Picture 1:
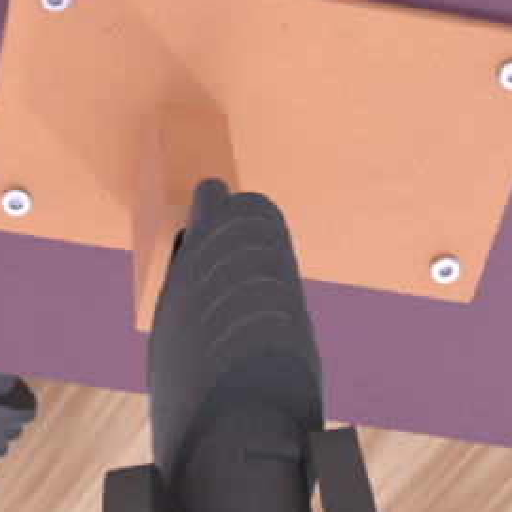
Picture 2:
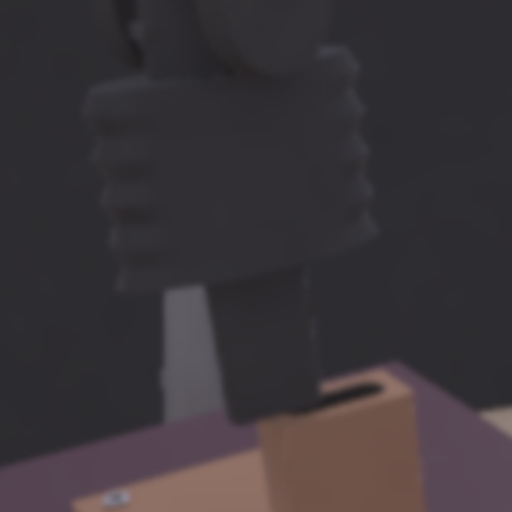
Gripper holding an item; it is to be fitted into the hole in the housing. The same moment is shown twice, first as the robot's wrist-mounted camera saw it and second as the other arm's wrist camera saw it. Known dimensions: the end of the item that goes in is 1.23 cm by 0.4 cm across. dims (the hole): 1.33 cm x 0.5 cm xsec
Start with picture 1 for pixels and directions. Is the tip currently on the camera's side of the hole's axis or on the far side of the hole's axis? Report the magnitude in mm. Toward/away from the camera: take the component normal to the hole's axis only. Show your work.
Picture 1: tip at (204, 222), hole at (190, 274)
Picture 2: tip at (275, 410), hole at (333, 398)
Let g be the gap along the axis, d the offset away from picture 1's camera, and s the offset to the right in picture 1
s ≈ 2.3 mm
In picture 1 it looks -5.6 mm out along the axis: 0.58 g + 0.82 d - 0.01 s = -5.6
In picture 2 it looks -0.5 mm out along the axis: 0.93 g + 0.24 d + 0.29 s = -0.5
Solving: g = 0.6 mm, d = -7.2 mm
So: 7.2 mm to the camera's side
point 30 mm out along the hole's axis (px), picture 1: (209, 457)
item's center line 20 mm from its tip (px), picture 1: (220, 331)
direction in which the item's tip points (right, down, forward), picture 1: [-0.01, -0.42, 0.91]
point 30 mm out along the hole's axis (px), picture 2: (302, 159)
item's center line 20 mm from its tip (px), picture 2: (251, 251)
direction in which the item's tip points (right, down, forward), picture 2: [0.10, 0.93, 0.36]
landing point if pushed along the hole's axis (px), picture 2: (276, 414)
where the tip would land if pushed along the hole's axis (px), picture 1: (204, 219)

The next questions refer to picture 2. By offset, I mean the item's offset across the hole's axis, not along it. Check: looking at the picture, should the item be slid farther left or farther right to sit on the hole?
Farther right

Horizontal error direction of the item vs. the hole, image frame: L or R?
L
